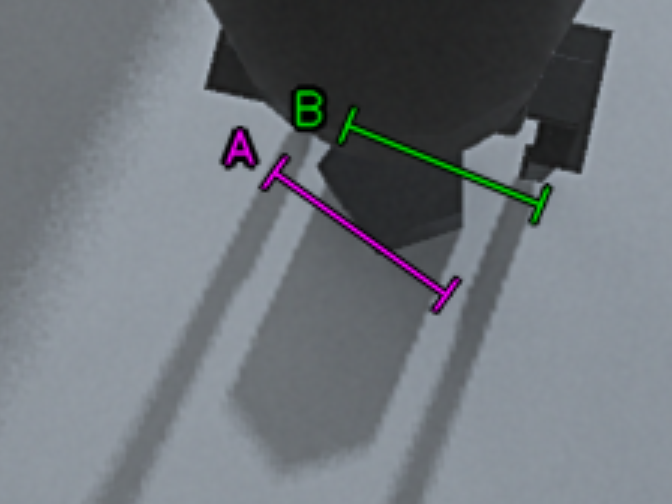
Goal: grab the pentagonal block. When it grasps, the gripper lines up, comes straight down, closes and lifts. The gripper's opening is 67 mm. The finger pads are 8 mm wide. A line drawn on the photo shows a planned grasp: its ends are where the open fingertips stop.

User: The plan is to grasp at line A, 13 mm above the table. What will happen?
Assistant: It slips out as the fingers close.
